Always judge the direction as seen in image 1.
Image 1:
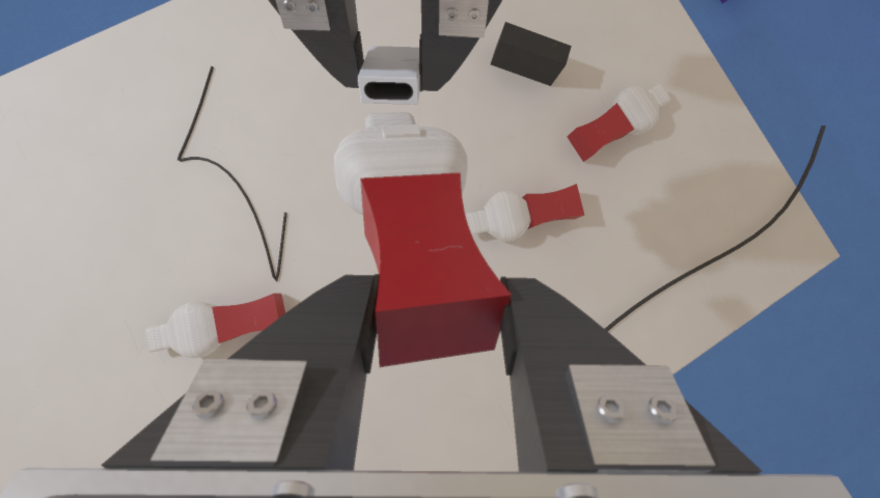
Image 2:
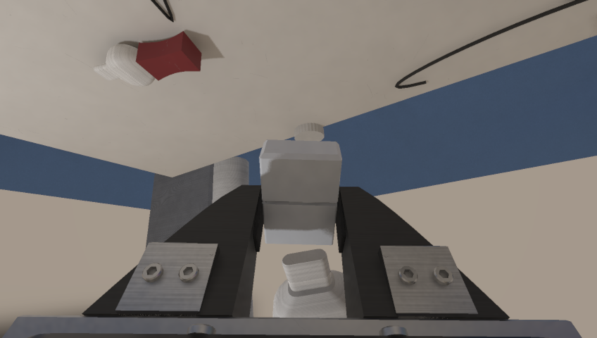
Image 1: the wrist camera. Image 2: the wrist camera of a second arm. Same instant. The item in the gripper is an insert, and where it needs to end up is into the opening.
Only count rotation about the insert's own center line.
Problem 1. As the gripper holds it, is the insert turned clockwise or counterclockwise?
clockwise
